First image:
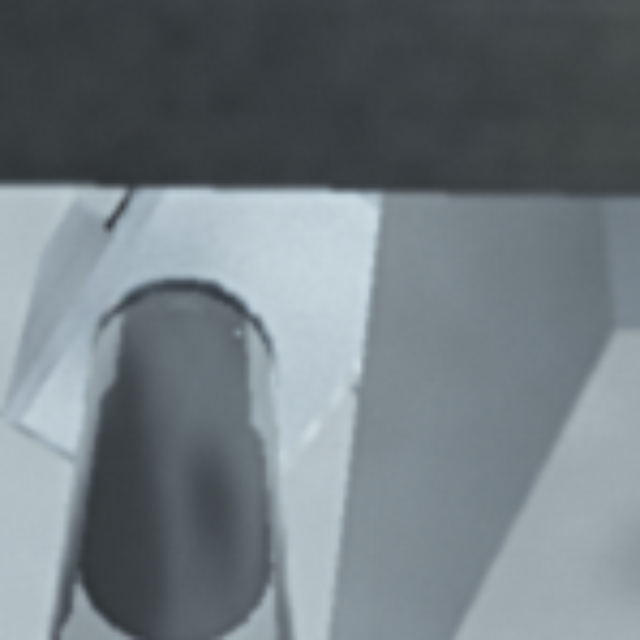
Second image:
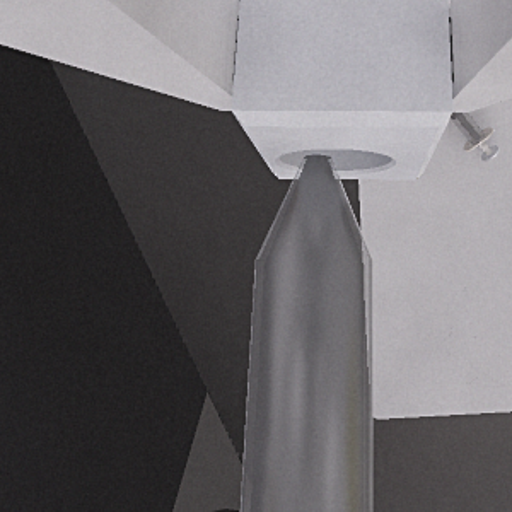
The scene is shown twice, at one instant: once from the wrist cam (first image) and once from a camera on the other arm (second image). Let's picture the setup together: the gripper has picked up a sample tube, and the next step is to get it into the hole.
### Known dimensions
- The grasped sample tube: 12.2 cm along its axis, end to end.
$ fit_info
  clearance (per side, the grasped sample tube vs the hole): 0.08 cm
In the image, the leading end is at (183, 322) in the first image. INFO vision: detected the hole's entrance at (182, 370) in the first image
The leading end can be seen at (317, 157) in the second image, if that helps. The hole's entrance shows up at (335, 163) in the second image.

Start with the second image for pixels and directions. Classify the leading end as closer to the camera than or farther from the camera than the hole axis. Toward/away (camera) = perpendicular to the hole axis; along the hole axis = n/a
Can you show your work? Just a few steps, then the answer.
The second image: leading end at (317, 157), hole at (335, 163)
The first image: leading end at (183, 322), hole at (182, 370)
Let g be the gap along the axis, d the offset away from the second image's camera, and s the offset to the right in the second image
s ≈ -4.0 mm
In the second image it looks -1.1 mm out along the axis: 0.98 g + 0.21 d = -1.1
In the first image it looks -6.4 mm out along the axis: 0.38 g + 0.77 d + 0.52 s = -6.4
Solving: g = 0.1 mm, d = -5.7 mm
Answer: closer
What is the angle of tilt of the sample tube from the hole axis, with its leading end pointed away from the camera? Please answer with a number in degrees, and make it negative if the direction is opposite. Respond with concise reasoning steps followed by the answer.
If it were straight, the sample tube would be seen about 77° from end-on
It's seen about 77° from end-on
Its tail end leans 77 - 77 = 0°
Answer: 0
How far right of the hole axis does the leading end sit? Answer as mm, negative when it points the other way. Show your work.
Leading end at (317, 157), hole at (335, 163)
Gap along the axis ≈ 0.1 mm
Pushed straight in, it lands at (317, 157)
Its miss has a component of 18.2 px left
Scale that way ≈ 4.58 px/mm
Offset = 18.2 / 4.58 = 4.0 mm
Answer: -4.0
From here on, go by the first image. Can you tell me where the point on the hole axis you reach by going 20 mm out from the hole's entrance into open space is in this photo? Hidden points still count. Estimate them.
(180, 431)
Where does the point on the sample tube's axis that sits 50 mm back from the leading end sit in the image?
(177, 486)
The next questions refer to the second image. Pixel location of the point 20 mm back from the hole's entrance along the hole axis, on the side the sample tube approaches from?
(333, 255)
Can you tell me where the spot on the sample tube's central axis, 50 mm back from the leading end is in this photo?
(309, 419)
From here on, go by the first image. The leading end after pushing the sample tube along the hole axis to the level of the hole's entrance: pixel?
(183, 321)
